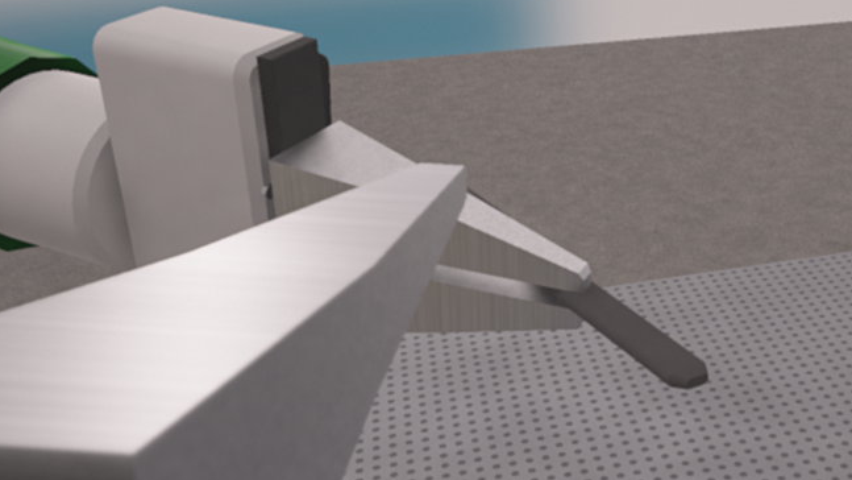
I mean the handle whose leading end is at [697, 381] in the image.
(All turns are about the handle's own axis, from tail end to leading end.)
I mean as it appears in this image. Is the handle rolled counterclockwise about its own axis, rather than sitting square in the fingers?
No
